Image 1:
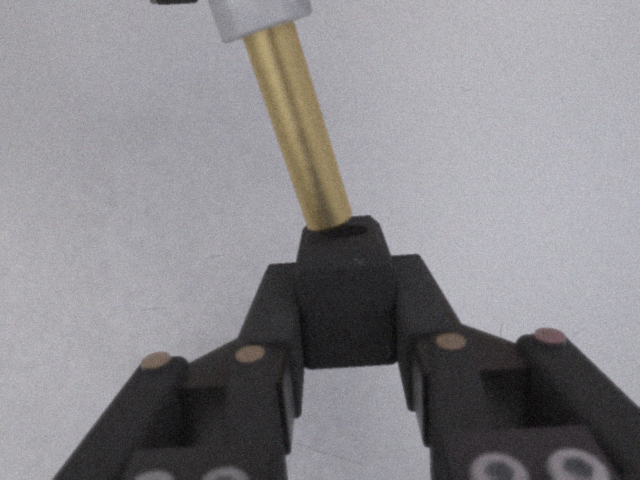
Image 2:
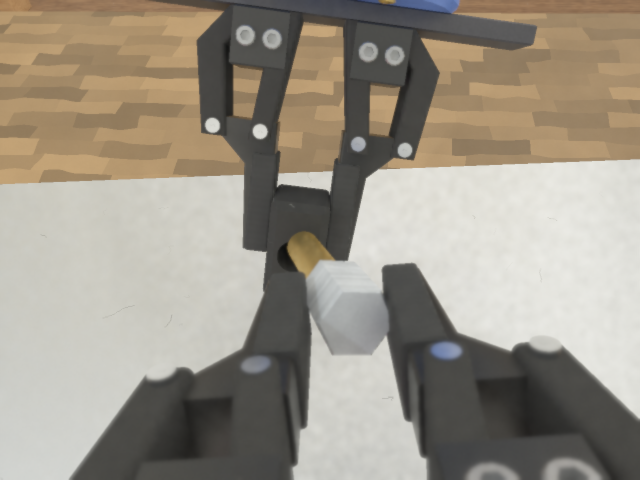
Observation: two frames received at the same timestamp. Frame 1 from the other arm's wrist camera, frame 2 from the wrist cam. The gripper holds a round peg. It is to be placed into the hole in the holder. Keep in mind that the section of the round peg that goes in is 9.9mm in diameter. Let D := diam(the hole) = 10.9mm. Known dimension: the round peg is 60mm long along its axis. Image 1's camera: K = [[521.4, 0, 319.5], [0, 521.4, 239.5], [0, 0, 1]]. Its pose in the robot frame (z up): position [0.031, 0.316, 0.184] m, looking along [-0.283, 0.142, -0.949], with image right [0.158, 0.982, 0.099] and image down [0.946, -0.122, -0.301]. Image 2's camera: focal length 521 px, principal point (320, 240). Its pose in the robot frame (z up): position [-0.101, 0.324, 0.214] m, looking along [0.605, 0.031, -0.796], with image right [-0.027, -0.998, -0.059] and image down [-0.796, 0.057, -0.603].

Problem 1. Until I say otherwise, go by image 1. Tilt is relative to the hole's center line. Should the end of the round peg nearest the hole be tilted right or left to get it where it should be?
left

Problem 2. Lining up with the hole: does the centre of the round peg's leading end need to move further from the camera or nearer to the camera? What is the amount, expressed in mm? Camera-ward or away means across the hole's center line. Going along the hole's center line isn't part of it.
Further, 5.4 mm

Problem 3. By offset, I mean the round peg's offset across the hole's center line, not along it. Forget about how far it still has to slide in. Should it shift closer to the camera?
No

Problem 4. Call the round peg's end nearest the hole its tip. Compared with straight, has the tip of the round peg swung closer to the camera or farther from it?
farther

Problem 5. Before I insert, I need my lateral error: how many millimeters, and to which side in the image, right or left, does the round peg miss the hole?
2.5 mm, left

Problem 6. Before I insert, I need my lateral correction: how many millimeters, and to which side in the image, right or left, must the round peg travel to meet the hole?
2.5 mm, right

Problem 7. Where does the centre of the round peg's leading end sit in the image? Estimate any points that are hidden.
(330, 223)

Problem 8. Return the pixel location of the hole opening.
(343, 231)

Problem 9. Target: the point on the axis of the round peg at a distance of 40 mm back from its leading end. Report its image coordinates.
(266, 25)

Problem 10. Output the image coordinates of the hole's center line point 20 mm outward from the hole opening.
(336, 139)

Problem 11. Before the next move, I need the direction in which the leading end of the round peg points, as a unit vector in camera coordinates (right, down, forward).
[0.30, 0.88, 0.36]

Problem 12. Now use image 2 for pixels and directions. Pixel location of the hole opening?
(293, 256)

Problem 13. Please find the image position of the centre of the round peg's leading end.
(302, 246)

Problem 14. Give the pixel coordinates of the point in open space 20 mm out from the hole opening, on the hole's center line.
(289, 282)

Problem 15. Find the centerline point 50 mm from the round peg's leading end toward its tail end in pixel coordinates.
(344, 306)

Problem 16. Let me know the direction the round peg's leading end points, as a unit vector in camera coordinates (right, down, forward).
[-0.22, -0.26, 0.94]

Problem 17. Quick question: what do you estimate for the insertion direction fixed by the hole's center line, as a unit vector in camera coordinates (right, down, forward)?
[0.01, -0.35, 0.94]

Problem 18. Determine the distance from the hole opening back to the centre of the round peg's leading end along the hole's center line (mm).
3.3 mm

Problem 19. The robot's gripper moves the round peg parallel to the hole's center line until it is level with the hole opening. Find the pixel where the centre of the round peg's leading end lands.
(303, 242)

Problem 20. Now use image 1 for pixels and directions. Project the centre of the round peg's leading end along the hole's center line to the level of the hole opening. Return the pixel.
(332, 238)

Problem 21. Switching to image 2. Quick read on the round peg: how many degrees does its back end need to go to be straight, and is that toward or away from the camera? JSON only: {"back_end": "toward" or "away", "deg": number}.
{"back_end": "away", "deg": 6.5}

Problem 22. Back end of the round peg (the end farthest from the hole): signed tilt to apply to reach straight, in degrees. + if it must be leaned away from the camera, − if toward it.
6.5°
